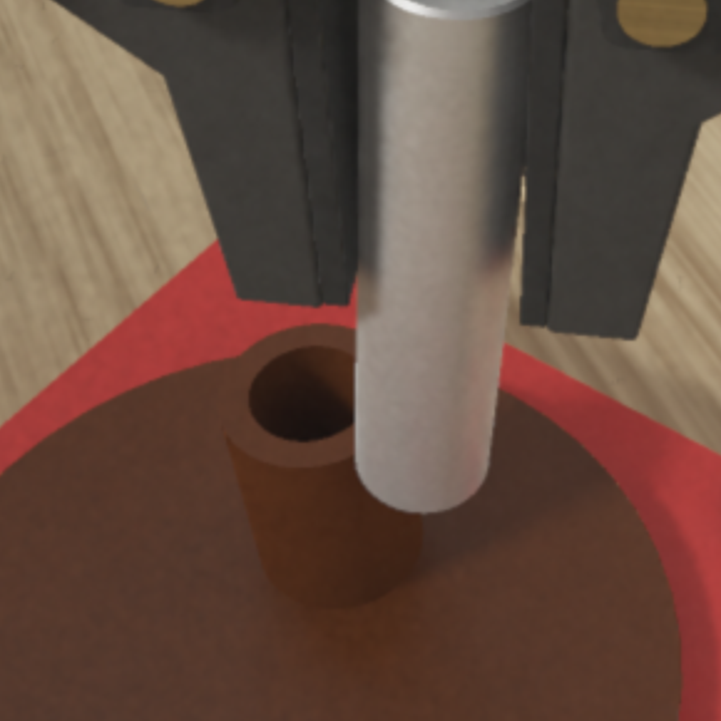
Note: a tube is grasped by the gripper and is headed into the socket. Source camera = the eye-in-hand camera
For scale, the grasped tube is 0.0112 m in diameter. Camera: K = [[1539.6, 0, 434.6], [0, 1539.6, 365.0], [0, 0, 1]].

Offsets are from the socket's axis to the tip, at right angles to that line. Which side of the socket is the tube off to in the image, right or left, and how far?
Right, 9 mm

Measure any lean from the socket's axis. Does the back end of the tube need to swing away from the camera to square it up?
Yes

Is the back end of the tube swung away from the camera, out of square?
No

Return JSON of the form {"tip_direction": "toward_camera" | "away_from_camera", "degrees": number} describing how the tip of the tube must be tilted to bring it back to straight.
{"tip_direction": "toward_camera", "degrees": 3}

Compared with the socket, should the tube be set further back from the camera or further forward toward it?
Further back

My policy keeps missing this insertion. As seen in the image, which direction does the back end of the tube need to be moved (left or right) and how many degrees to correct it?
Left, 6 degrees
